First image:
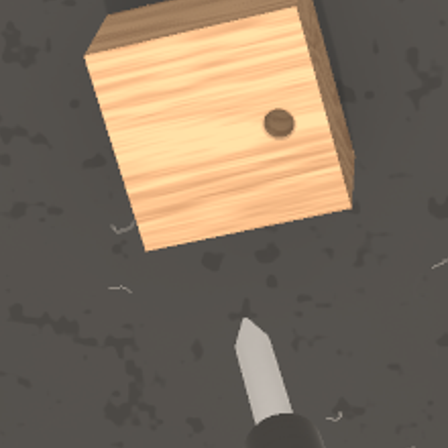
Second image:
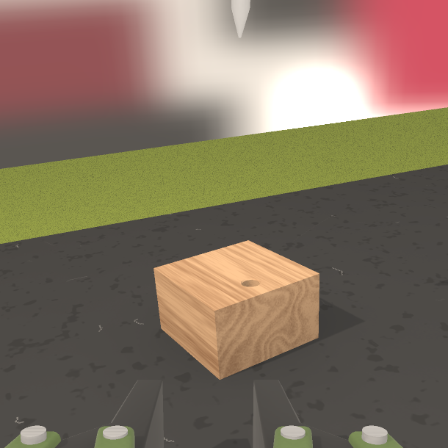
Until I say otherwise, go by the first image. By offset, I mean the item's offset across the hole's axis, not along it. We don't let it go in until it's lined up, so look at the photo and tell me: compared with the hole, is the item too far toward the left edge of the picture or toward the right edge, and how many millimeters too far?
Toward the right edge, 1 mm

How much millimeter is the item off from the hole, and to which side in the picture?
1 mm to the right

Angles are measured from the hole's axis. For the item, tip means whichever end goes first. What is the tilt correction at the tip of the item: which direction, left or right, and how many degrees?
Right, 13.4°
